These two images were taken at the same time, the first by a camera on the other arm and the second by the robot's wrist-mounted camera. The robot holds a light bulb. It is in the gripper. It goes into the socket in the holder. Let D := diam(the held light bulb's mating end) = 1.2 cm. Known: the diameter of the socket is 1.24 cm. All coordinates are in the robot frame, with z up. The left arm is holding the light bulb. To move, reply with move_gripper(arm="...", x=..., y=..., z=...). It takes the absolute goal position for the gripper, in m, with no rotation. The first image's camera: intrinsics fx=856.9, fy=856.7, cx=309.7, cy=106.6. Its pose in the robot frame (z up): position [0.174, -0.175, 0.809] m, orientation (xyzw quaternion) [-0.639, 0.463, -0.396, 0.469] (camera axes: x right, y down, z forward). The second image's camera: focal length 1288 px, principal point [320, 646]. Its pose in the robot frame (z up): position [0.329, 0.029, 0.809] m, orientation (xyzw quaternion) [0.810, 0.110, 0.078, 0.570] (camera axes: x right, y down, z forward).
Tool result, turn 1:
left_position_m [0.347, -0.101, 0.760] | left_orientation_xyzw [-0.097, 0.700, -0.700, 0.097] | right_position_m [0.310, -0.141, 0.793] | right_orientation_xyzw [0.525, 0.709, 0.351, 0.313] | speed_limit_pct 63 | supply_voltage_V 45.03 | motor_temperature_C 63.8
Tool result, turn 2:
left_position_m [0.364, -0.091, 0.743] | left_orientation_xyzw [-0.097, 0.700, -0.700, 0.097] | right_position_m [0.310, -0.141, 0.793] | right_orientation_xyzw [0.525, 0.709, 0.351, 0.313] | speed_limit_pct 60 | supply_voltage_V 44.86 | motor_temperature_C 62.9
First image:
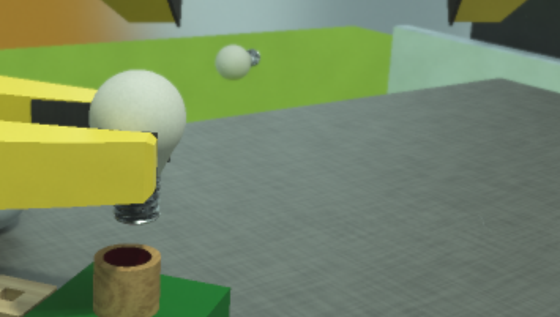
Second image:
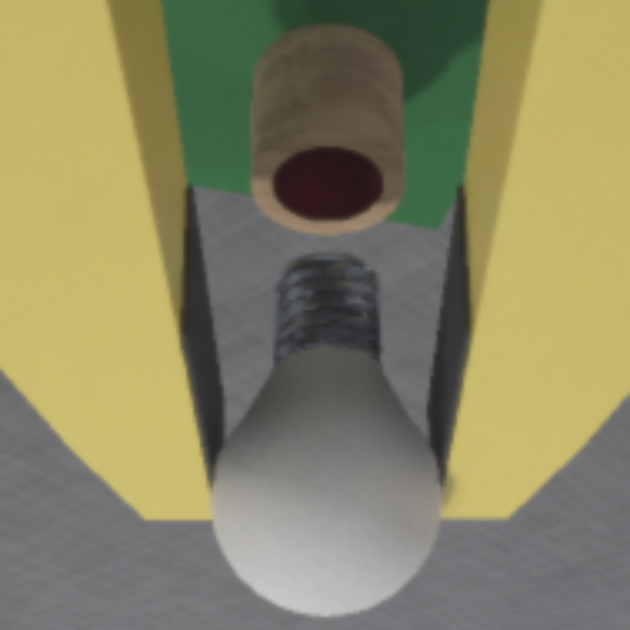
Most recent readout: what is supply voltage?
44.86 V
